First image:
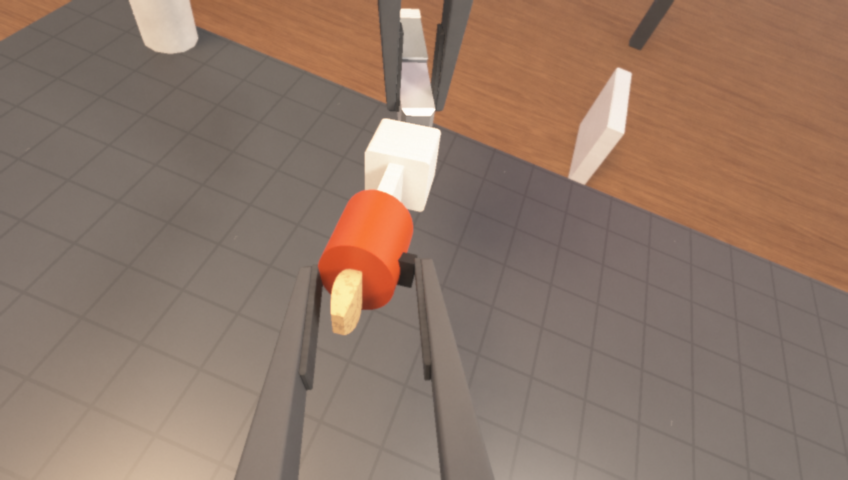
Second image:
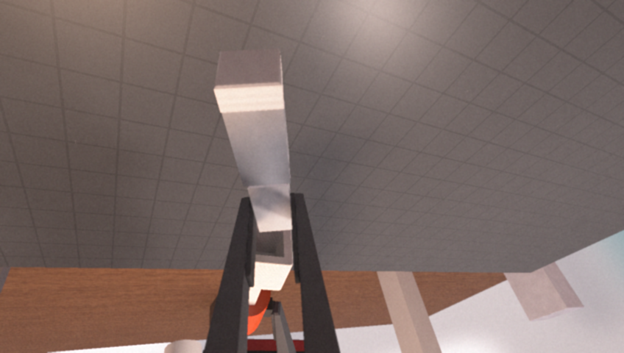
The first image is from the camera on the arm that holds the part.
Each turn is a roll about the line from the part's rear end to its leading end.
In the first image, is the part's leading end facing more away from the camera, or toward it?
Away
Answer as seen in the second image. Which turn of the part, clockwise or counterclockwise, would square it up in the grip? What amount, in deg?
Clockwise, 6°
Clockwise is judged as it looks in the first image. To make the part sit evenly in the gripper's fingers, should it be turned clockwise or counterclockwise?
Counterclockwise
